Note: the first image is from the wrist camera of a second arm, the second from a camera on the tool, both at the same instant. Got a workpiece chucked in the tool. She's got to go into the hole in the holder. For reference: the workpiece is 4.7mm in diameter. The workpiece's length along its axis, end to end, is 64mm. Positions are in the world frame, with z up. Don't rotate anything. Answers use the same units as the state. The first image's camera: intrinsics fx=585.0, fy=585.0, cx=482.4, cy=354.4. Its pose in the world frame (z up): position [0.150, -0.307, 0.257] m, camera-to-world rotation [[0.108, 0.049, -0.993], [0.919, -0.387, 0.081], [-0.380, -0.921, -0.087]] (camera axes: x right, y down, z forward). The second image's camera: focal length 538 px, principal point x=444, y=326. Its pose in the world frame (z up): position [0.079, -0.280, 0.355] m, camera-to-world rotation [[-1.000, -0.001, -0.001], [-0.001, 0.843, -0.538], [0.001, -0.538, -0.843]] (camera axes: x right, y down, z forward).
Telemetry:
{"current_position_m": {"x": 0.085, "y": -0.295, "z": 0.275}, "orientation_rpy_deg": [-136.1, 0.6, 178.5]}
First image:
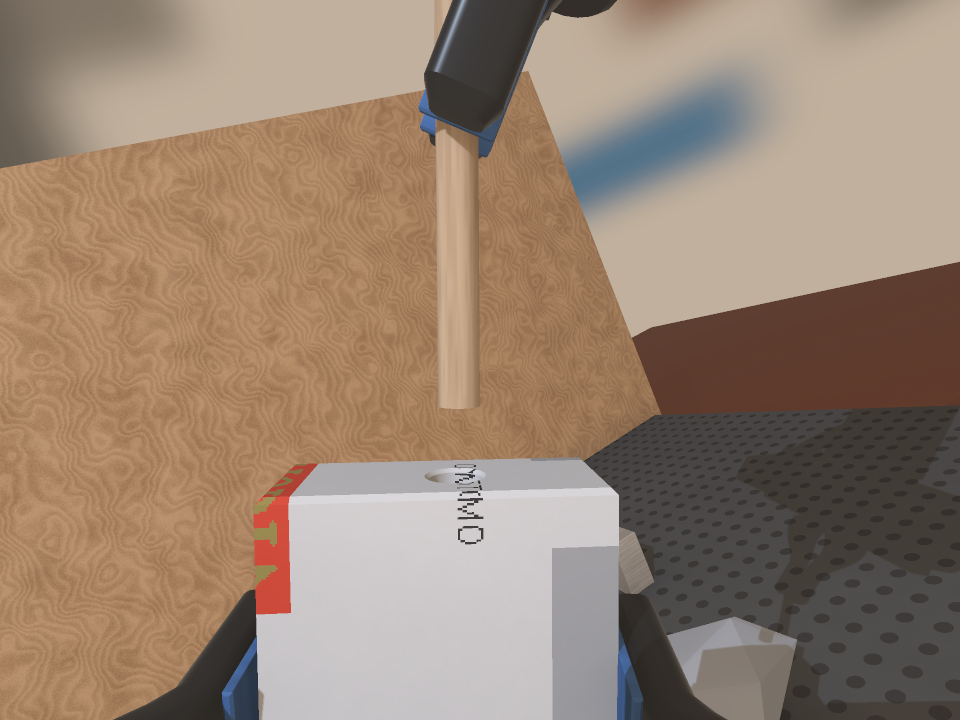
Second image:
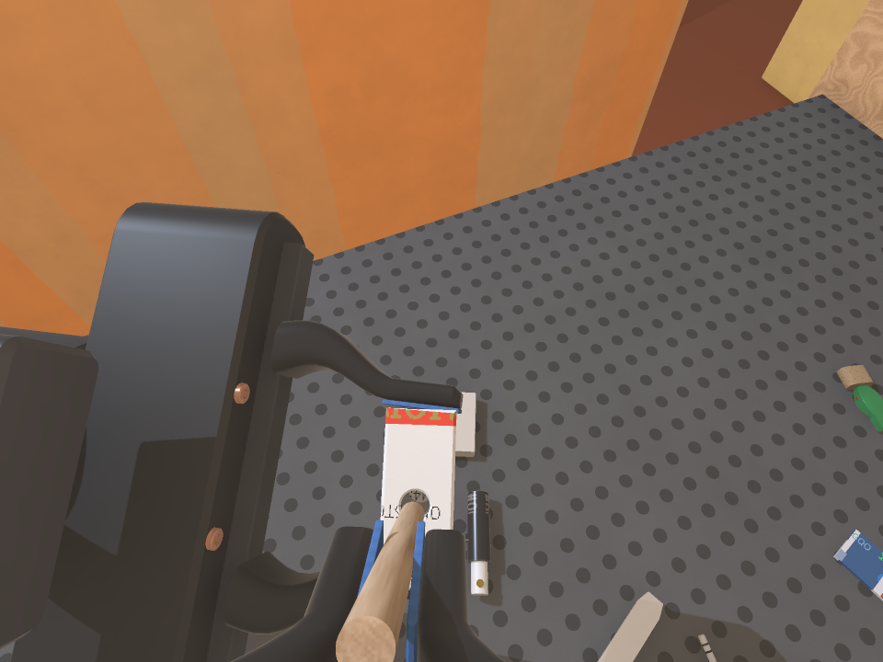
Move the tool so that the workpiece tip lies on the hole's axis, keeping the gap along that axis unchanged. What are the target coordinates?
{"x": 0.085, "y": -0.295, "z": 0.275}
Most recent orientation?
[-136.1, 0.6, 178.5]
